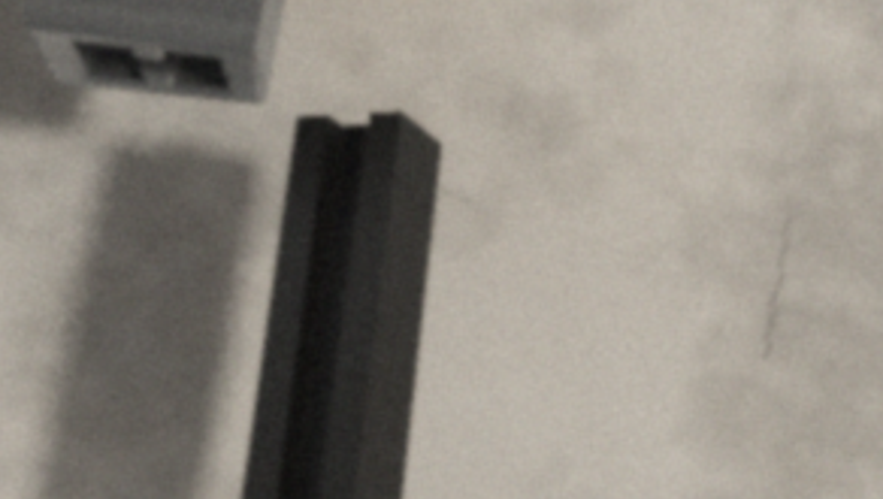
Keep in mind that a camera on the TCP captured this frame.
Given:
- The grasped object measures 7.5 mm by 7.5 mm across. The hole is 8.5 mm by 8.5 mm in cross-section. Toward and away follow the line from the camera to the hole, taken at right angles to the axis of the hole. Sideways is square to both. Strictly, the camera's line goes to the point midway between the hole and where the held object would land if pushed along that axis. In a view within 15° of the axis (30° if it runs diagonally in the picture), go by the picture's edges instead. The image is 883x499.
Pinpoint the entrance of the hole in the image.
[151, 69]
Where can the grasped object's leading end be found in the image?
[371, 130]
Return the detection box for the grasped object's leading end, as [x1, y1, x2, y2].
[301, 111, 438, 148]
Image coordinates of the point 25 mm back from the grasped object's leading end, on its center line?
[327, 476]
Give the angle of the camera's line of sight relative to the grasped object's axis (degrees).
71°
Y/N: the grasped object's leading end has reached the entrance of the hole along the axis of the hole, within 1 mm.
yes
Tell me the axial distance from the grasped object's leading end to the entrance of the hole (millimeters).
0.5 mm
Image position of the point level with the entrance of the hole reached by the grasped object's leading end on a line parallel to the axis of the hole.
[372, 123]
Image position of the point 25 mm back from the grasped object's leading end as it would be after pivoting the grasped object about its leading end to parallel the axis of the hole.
[314, 478]
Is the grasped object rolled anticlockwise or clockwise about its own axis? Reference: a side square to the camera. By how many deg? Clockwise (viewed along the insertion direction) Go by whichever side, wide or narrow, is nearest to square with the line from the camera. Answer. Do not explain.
anticlockwise, 25°
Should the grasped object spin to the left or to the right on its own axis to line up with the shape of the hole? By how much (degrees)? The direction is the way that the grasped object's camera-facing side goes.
right, 23°
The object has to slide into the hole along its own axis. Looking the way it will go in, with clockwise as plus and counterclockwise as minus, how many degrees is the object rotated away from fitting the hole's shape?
-23°
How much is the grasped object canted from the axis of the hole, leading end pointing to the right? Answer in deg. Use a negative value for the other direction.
-1
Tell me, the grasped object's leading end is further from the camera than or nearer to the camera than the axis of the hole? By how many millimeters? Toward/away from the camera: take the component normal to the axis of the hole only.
further, 6.7 mm
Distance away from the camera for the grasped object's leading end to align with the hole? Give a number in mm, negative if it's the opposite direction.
-6.7
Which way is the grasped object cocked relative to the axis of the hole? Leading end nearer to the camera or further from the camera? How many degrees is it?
further, 4°
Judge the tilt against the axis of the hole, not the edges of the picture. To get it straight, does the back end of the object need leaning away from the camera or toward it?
Away from the camera
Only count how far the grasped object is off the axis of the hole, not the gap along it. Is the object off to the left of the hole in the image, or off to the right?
It's off to the right.
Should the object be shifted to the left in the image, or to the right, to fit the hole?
It should be shifted to the left.
